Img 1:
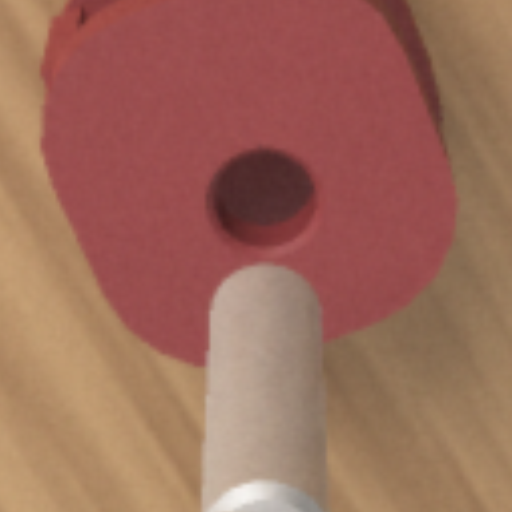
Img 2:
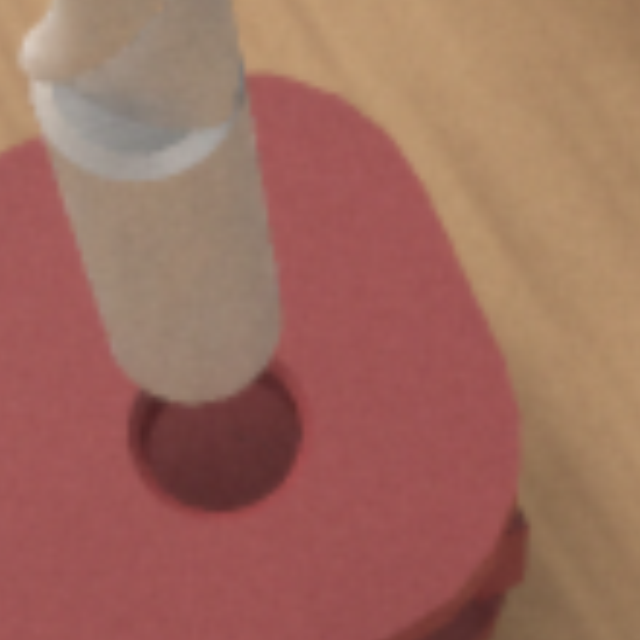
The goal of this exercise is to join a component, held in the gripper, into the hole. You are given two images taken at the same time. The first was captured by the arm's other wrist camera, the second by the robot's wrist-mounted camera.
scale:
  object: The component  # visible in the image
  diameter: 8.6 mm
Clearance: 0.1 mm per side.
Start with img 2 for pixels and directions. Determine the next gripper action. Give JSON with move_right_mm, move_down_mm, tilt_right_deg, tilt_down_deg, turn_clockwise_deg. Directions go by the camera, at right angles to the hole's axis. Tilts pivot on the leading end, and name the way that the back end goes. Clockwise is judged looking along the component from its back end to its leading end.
{"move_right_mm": 0.0, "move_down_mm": -0.1, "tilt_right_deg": 0, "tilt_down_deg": 0, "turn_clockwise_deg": 0}
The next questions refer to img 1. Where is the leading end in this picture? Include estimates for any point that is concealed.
[265, 310]
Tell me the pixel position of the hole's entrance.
[265, 203]
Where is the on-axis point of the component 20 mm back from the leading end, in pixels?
[265, 425]
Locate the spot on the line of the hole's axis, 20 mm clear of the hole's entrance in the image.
[265, 298]
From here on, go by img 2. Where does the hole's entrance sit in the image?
[220, 430]
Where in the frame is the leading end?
[195, 322]
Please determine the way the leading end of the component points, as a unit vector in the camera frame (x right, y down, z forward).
[-0.02, 0.36, 0.93]
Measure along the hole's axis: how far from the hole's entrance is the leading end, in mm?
22 mm
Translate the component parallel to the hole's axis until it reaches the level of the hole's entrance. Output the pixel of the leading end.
[220, 431]
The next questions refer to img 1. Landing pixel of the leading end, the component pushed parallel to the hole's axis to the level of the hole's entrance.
[264, 203]
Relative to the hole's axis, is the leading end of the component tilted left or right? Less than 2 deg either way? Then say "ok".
ok
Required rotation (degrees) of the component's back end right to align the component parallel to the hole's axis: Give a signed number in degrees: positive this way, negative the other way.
0
